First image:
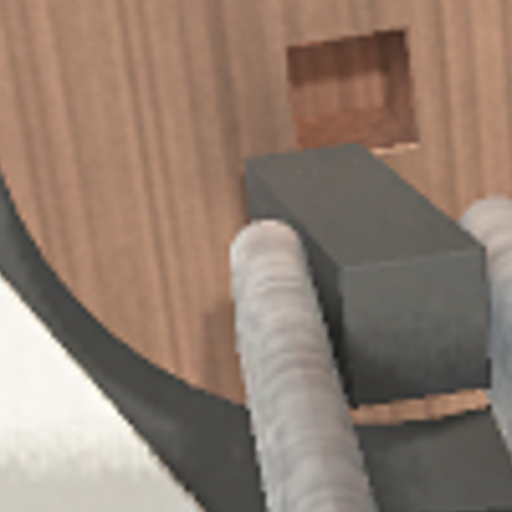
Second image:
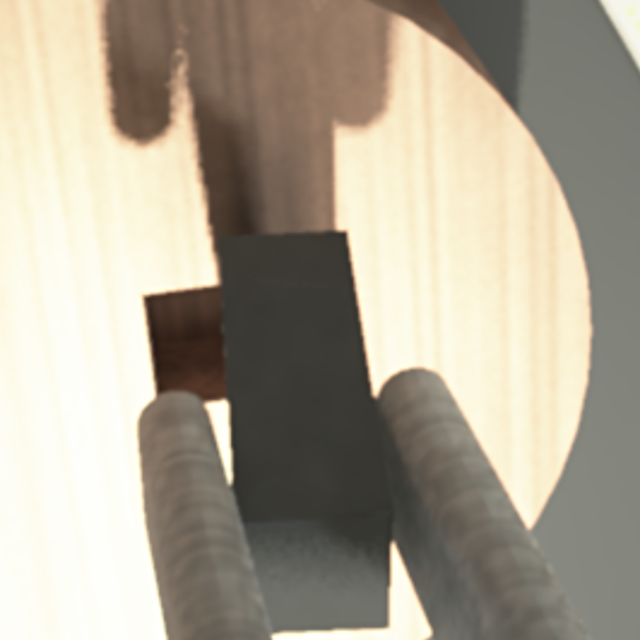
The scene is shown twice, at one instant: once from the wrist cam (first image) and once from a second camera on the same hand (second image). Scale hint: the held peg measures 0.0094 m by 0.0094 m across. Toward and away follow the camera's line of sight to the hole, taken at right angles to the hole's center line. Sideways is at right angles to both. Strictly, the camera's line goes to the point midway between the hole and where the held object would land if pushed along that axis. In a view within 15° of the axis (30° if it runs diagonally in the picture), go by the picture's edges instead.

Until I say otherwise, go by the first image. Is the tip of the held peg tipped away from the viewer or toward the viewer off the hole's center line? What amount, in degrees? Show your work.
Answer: Tip at (306, 206)
30 mm back along its center line: (401, 311)
If it were straight, that would be at (372, 365)
The difference has a component of 33.9 px toward the viewer
At about 13.57 px/mm, that's 33.9 / 13.57 = 2.5 mm
Its back end leans asin(2.5 / 30) = 5° that way, so its tip points away from the viewer
=> 5° away
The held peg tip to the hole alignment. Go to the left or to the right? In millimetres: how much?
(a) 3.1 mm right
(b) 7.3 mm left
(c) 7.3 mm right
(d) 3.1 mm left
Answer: c
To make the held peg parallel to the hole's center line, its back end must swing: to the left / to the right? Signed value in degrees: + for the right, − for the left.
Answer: -6
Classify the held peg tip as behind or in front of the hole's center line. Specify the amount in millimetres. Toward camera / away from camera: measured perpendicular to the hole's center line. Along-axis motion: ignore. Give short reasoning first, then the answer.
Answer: The first image: tip at (306, 206), hole at (353, 97)
The second image: tip at (284, 286), hole at (213, 344)
Let g be the gap along the axis, d the offset away from the first image's camera, and s the offset to the right in the first image
s ≈ -7.3 mm
In the first image it looks 5.6 mm out along the axis: 0.34 g + 0.94 d + 0.07 s = 5.6
In the second image it looks -3.1 mm out along the axis: 0.44 g - 0.87 d + 0.21 s = -3.1
Solving: g = 5.4 mm, d = 4.5 mm
=> 4.5 mm behind
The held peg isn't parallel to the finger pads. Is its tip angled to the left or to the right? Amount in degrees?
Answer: 6° left
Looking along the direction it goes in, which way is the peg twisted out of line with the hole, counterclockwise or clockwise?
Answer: It's twisted 3° clockwise out of line.
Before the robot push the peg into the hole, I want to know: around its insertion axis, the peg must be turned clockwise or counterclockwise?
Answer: Counterclockwise
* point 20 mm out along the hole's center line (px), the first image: (400, 179)
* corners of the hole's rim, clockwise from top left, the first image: (287, 48), (407, 29), (417, 144), (300, 163)
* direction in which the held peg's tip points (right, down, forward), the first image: [-0.16, -0.31, 0.94]
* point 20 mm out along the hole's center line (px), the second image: (239, 468)
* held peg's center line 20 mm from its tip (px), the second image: (300, 442)
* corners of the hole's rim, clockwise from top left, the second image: (144, 296), (270, 279), (280, 391), (158, 407)
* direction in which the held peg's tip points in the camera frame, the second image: [0.02, -0.62, 0.78]
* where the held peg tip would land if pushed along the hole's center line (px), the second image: (275, 258)
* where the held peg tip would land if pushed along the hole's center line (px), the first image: (296, 183)
